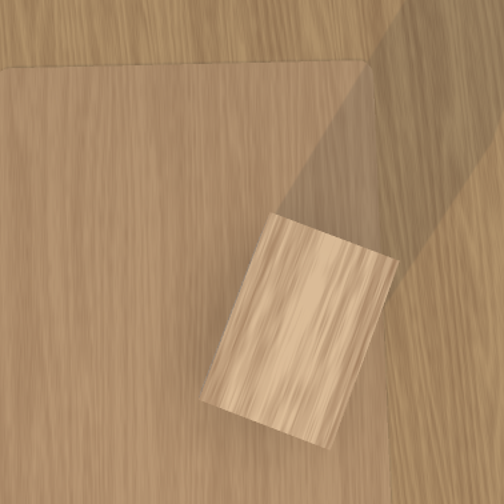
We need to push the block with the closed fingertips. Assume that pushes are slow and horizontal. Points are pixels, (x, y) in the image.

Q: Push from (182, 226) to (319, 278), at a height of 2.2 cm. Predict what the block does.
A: It slides, and turns clockwise by about 55° (seen from above).
